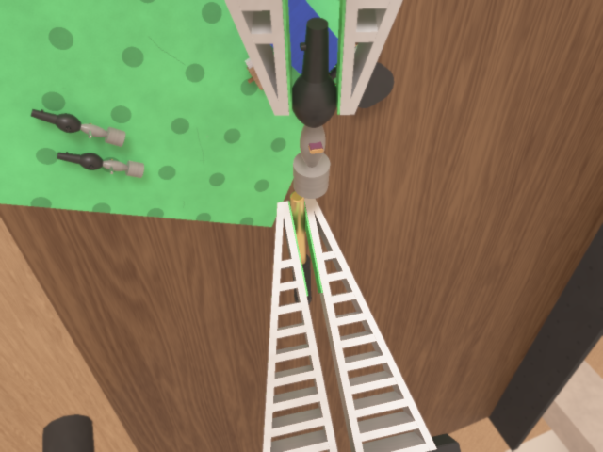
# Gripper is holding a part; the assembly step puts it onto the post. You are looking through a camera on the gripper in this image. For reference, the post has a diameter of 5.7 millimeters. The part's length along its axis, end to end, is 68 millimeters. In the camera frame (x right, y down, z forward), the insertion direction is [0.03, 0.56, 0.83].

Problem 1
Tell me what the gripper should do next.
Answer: Swing the part's back end 2° to the left, pivoting on its leading end. Move the part 6 mm to the left and 2 mm away from the viewer. Then push it straight on.
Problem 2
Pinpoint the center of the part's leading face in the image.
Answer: (310, 185)
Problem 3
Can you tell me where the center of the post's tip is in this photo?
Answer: (297, 196)
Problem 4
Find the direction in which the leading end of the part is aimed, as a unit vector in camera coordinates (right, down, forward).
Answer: [-0.01, 0.56, 0.83]
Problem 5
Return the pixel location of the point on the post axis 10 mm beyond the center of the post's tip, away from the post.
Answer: (296, 180)
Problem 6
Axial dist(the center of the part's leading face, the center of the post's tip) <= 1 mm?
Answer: no
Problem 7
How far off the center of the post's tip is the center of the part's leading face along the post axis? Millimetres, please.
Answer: 9 mm
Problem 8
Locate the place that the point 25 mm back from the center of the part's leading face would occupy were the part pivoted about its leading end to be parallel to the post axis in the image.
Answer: (309, 139)
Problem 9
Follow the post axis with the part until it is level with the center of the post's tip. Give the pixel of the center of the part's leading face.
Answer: (310, 199)
